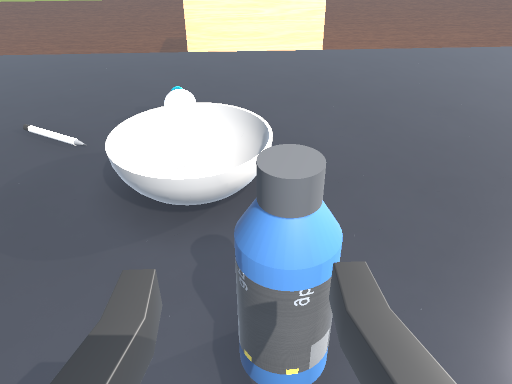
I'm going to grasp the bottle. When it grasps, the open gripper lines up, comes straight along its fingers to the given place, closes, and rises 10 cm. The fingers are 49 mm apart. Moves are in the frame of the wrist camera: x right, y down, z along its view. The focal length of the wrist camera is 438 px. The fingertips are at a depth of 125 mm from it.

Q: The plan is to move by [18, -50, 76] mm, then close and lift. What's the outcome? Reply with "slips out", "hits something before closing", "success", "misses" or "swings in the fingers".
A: success
